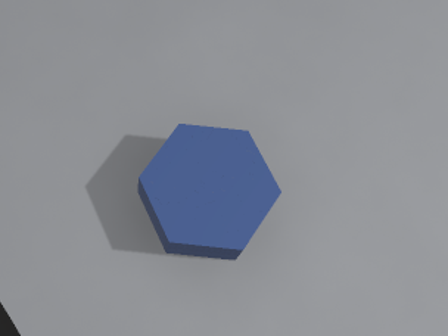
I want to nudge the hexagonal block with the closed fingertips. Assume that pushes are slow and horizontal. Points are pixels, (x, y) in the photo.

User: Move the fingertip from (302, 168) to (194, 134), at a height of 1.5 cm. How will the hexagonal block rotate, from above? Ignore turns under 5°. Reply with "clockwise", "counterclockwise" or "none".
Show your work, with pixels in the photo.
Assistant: In the photo, it goes mostly left.
The center of mass is at (207, 191).
The push's line passes above the center of mass.
Pushing left, above the center of mass, turns it counterclockwise.
Answer: counterclockwise
